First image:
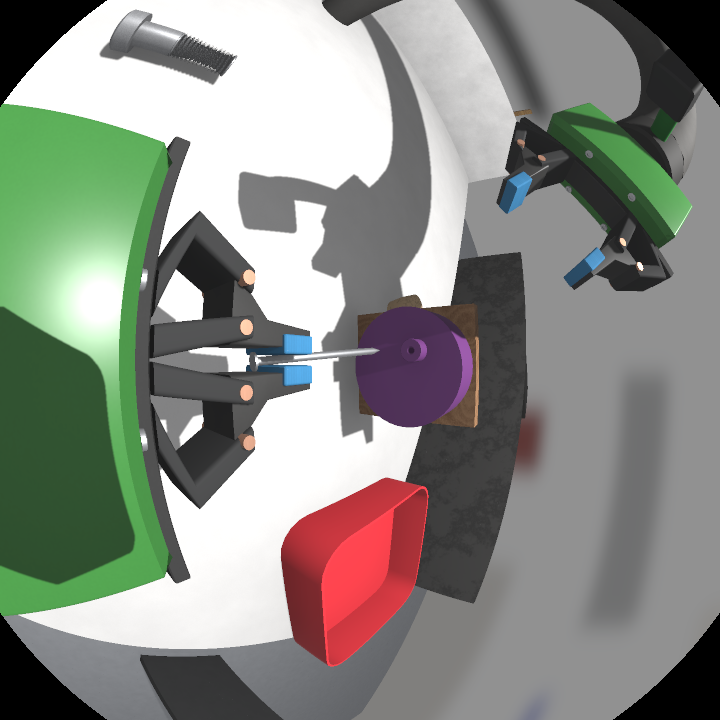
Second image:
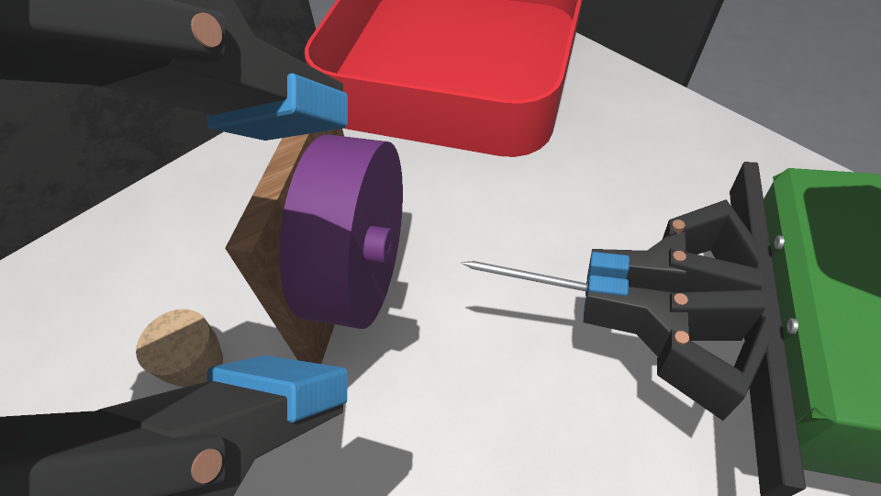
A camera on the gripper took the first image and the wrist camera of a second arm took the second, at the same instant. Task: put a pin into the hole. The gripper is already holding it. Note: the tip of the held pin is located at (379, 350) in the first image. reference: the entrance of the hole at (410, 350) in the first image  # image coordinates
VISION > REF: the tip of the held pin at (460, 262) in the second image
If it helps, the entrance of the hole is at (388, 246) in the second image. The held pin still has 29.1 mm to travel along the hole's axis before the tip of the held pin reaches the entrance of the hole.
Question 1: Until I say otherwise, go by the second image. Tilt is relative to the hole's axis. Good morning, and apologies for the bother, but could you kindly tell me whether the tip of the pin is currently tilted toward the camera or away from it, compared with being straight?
Toward

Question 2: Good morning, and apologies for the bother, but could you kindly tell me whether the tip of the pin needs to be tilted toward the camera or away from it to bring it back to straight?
Away

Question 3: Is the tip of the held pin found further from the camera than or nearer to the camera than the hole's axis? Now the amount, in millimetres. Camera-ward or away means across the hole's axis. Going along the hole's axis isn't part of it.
3 mm further

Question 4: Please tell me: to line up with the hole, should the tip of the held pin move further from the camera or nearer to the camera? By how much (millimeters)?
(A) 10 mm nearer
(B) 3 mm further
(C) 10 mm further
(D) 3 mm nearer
D
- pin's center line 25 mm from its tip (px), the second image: (522, 274)

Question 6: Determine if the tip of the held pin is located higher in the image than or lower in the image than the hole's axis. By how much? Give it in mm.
2 mm lower
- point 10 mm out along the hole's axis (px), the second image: (413, 250)
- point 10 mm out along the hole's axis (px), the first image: (402, 350)
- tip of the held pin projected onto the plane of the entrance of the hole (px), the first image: (405, 350)
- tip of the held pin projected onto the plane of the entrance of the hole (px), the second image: (389, 252)
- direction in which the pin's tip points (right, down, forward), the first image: [0.74, -0.08, 0.67]
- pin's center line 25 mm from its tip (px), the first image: (341, 353)

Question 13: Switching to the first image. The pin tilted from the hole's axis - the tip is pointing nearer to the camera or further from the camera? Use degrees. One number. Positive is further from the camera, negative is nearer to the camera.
-10.1

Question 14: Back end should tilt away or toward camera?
toward
